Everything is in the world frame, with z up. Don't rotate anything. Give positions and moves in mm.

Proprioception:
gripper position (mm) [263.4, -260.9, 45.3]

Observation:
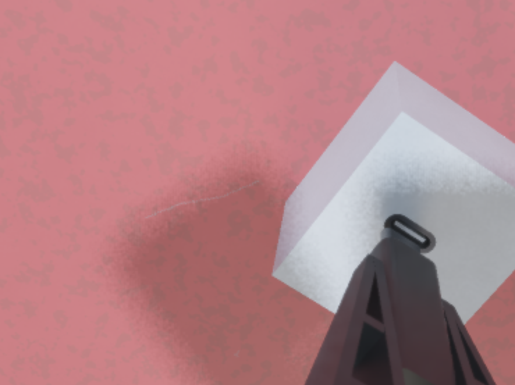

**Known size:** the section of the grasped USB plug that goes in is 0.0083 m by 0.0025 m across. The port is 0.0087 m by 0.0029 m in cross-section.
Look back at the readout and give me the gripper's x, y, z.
[263.4, -260.9, 45.3]
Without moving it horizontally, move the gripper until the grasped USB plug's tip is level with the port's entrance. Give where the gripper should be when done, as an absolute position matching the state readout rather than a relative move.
[263.4, -260.9, 44.1]
